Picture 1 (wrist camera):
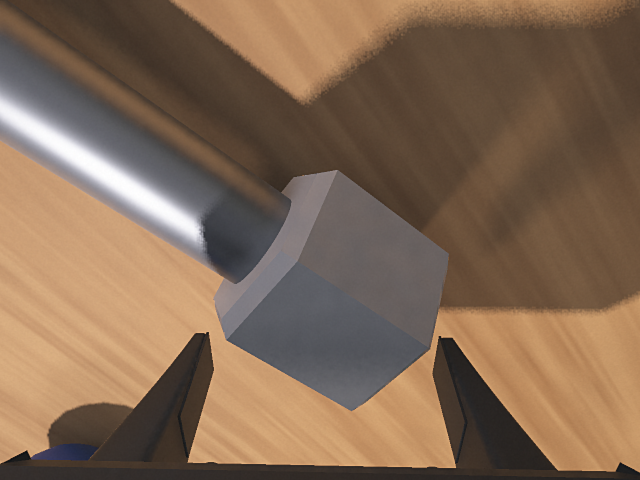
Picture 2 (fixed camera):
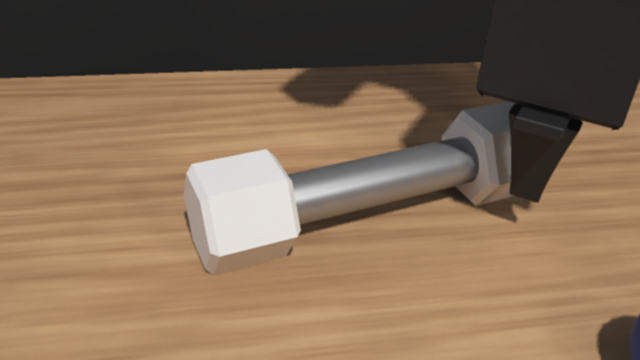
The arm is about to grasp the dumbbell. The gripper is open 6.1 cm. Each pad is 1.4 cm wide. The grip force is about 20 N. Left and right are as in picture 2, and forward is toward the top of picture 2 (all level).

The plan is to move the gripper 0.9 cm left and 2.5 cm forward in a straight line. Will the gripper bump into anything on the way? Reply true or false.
true
